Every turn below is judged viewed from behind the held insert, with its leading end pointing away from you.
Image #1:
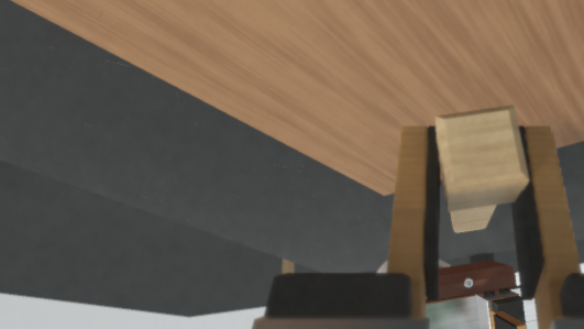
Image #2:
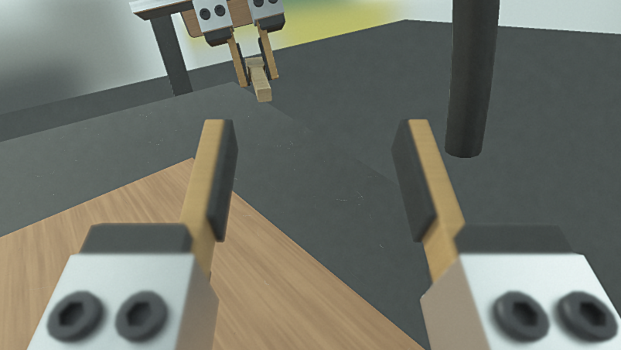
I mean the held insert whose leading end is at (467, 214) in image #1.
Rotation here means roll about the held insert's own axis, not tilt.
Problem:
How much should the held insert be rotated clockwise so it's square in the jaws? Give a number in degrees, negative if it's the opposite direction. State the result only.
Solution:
9
